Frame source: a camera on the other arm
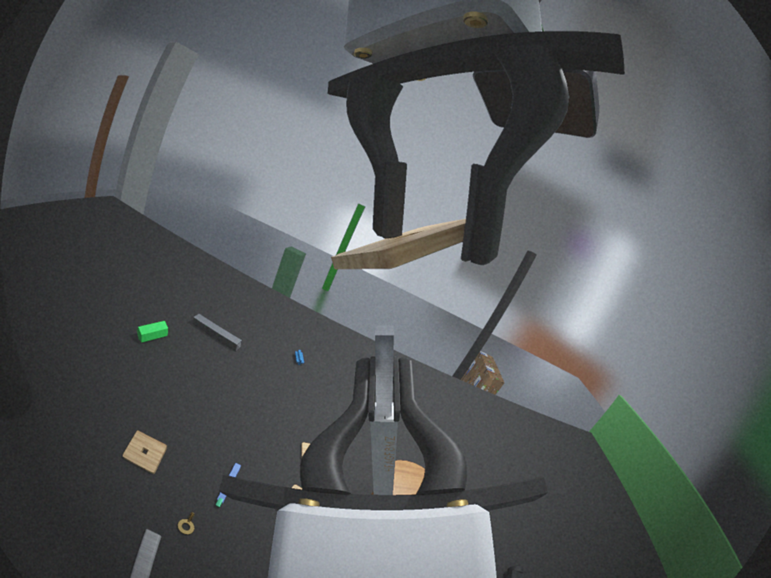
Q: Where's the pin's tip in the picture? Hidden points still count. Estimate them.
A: (384, 330)

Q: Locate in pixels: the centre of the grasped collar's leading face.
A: (412, 248)

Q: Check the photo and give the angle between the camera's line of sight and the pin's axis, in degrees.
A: 59

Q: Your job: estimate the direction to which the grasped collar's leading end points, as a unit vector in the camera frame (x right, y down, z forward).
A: [0.29, 0.93, 0.22]

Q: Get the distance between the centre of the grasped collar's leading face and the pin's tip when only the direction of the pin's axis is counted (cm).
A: 2.86

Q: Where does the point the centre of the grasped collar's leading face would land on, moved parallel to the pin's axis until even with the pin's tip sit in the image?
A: (408, 335)

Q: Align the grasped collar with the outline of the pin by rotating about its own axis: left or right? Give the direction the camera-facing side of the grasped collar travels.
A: left

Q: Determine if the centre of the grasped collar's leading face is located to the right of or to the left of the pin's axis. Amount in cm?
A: 0.81 cm right

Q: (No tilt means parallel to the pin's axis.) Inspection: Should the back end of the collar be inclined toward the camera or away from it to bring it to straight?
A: The back end should be inclined 9° toward the camera.

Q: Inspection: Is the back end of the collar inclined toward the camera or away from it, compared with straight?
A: The back end is inclined 9° away from the camera.

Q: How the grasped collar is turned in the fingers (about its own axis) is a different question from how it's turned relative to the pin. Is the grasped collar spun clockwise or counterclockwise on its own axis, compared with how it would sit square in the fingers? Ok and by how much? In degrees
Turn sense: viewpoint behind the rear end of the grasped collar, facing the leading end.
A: 13° clockwise

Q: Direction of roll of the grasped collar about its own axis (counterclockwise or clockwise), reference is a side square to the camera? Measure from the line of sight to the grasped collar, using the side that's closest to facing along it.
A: counterclockwise

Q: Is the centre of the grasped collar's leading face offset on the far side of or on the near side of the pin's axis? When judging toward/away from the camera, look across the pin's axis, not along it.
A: near side

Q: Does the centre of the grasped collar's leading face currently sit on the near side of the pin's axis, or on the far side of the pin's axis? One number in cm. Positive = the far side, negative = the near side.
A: -0.27

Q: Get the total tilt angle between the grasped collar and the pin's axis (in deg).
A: 19
